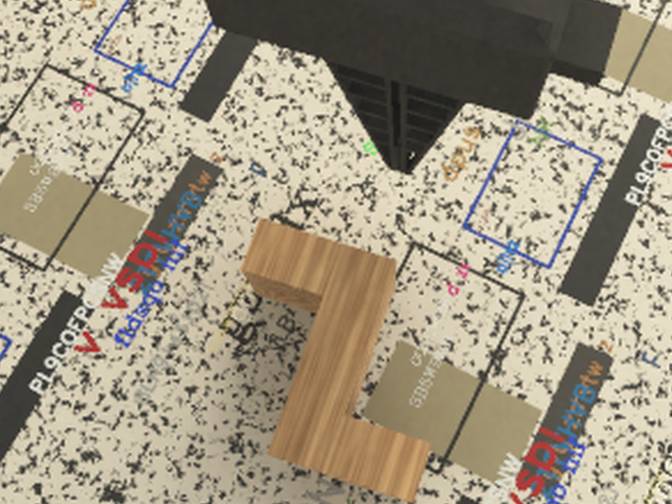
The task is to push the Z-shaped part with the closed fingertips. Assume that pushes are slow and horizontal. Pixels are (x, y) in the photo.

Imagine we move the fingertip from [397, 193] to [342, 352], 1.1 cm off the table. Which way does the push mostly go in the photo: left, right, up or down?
down

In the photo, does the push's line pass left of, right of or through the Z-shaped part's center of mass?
Through it

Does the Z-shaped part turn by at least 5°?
No.
